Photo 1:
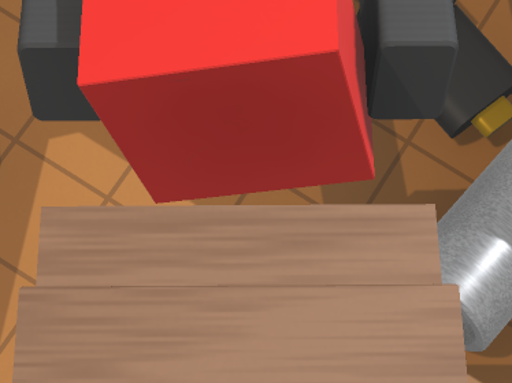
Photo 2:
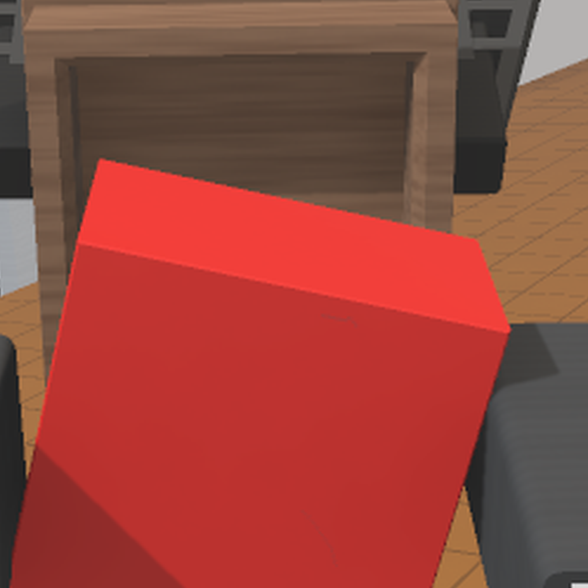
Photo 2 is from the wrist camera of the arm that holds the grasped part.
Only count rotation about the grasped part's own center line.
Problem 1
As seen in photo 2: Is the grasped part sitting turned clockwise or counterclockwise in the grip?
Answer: clockwise
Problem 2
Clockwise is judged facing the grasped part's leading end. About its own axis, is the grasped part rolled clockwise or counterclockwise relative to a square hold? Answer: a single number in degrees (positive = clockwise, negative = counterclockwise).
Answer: -14
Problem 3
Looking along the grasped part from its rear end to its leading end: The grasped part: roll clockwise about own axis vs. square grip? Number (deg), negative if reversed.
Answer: 14
